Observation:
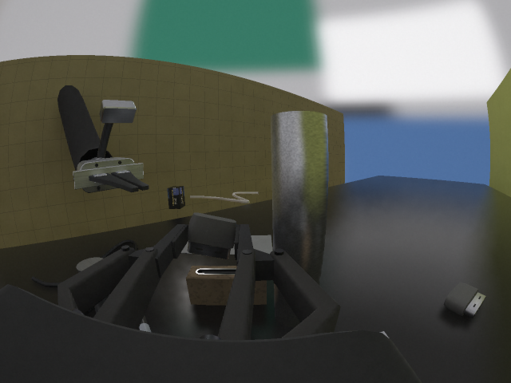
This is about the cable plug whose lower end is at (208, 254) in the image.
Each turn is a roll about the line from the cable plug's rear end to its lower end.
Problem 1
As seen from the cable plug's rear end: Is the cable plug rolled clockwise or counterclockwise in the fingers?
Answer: counterclockwise

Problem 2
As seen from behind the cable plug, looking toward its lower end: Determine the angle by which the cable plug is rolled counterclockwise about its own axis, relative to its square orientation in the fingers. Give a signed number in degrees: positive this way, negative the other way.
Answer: 8
